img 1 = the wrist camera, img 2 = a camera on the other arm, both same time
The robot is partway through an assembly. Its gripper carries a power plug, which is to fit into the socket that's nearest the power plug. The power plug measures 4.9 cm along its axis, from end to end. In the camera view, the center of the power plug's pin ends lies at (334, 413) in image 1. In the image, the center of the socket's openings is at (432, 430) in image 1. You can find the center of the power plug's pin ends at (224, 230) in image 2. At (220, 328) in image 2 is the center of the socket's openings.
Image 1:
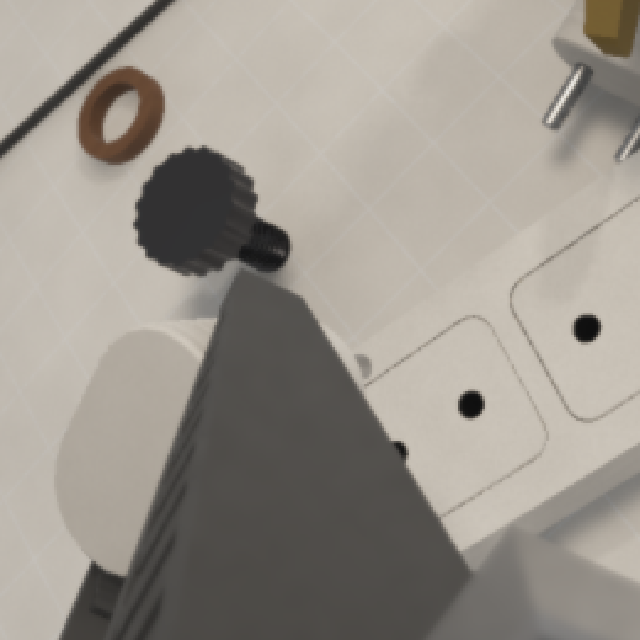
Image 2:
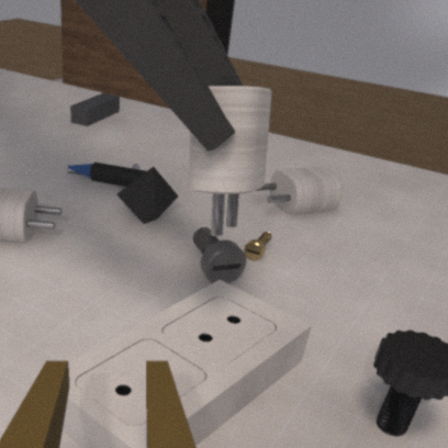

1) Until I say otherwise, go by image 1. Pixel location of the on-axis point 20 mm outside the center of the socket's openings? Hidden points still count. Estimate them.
(385, 413)
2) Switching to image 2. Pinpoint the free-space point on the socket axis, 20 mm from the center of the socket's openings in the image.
(226, 287)
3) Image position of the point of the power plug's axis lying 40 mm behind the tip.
(231, 117)
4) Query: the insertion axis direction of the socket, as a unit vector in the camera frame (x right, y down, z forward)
[-0.05, 0.80, 0.59]
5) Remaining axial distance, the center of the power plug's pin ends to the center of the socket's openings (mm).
43 mm
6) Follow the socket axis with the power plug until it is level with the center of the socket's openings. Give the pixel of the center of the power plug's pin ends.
(210, 323)
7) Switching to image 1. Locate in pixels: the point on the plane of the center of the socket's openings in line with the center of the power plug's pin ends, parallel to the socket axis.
(443, 450)
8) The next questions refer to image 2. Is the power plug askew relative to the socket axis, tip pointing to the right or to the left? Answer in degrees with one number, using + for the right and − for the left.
5
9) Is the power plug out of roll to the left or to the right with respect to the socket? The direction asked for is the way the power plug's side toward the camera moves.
Right
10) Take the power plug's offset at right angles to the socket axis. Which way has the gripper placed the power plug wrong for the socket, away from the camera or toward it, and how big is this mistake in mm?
Away from the camera, 2 mm.
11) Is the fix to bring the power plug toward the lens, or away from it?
Toward the lens, 2 mm.
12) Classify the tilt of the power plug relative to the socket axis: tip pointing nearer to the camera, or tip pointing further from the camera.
Nearer
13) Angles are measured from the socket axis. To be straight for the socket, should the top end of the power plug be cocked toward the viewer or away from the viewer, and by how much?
Toward the viewer, 15°
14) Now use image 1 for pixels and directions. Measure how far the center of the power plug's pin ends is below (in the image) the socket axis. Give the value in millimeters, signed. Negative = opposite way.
3
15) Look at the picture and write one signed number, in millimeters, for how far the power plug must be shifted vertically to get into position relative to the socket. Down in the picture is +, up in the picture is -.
-3 mm
